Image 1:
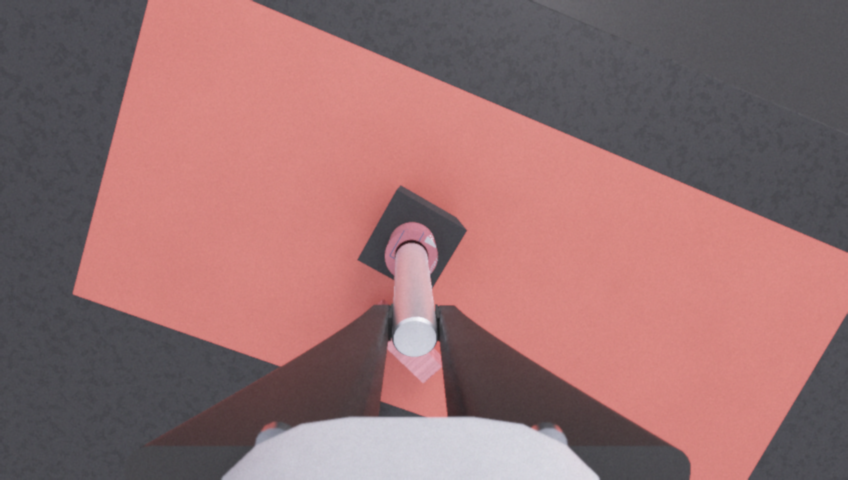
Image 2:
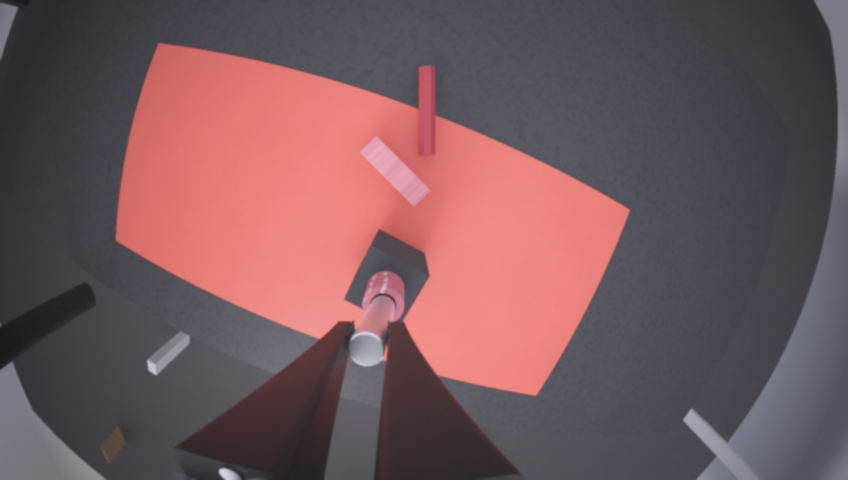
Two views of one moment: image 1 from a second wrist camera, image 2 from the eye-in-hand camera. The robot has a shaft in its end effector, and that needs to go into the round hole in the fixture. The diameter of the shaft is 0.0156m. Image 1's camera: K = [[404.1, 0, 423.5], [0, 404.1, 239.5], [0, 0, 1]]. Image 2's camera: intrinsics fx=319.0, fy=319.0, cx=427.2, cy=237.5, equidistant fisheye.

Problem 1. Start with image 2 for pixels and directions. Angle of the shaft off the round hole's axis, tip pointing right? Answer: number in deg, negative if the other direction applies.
3
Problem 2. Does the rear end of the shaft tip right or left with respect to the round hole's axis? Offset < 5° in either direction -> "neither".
neither
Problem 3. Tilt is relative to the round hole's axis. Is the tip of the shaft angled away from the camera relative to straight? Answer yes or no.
yes
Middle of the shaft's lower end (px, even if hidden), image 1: (411, 257)
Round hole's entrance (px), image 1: (411, 256)
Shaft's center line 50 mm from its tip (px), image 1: (413, 308)
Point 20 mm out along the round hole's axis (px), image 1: (410, 266)
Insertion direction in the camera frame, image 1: [-0.02, -0.18, 0.98]
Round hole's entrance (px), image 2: (383, 305)
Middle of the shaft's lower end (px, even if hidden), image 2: (382, 307)
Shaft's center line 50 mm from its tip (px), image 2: (372, 334)
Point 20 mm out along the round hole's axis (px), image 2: (380, 320)
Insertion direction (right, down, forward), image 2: [-0.07, -0.22, 0.97]
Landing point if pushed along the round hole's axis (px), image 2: (383, 305)
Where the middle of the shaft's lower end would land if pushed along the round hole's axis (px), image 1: (411, 256)
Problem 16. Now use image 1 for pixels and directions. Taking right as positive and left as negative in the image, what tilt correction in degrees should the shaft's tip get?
2°
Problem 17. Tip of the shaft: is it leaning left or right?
Left.
